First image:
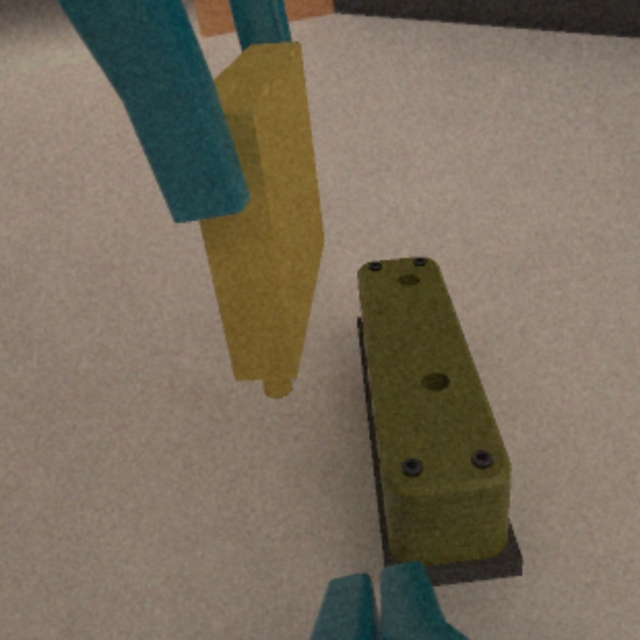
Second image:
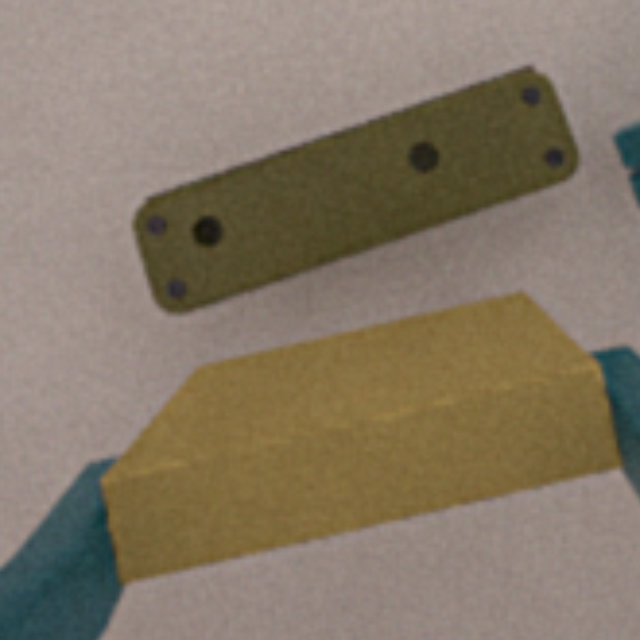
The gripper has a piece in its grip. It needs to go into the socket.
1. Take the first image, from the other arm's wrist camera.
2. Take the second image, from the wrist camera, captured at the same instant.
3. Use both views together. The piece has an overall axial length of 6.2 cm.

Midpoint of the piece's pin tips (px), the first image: (293, 331)
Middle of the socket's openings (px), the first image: (420, 324)
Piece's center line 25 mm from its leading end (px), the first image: (278, 240)
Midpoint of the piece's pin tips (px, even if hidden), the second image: (369, 349)
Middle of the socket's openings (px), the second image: (316, 194)
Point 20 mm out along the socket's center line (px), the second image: (307, 200)
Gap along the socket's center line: 2.3 mm
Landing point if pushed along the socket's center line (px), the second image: (369, 346)
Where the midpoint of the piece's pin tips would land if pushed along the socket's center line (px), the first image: (294, 339)
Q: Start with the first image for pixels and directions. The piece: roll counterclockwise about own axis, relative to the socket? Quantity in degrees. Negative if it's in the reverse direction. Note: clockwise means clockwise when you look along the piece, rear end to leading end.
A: -6
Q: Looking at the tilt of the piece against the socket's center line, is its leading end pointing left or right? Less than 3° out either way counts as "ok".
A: ok
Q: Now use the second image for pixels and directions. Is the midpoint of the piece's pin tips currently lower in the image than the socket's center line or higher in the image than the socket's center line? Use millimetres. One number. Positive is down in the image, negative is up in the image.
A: 29.8
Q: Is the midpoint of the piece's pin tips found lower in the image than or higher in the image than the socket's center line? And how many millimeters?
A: 29.8 mm lower
